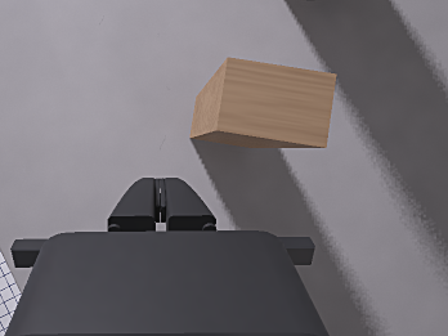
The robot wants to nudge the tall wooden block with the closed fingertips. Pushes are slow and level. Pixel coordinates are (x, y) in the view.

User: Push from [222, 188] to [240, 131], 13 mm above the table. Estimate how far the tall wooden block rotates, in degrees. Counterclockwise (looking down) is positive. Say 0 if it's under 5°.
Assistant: 16

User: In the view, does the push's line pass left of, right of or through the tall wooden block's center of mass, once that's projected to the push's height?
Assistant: Right of it

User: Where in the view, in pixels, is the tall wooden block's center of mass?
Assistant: [242, 115]
